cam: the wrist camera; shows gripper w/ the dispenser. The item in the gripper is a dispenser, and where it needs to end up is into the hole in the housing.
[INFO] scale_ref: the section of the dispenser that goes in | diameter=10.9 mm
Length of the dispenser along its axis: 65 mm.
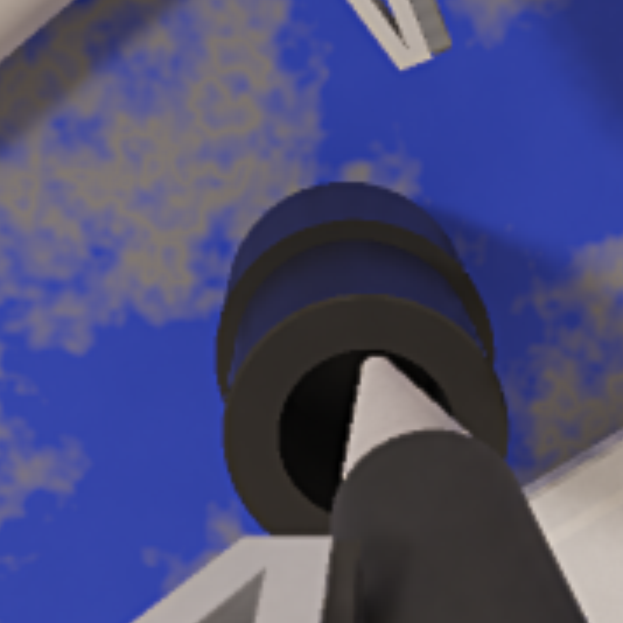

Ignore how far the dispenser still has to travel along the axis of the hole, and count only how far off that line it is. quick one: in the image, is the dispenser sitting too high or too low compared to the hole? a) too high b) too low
a
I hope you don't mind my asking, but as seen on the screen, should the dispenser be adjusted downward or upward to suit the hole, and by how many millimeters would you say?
Downward, 9.1 mm
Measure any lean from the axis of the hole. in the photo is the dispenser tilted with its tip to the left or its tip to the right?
left
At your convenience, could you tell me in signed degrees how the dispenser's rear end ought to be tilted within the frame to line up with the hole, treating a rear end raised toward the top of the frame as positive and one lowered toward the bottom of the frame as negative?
+5°
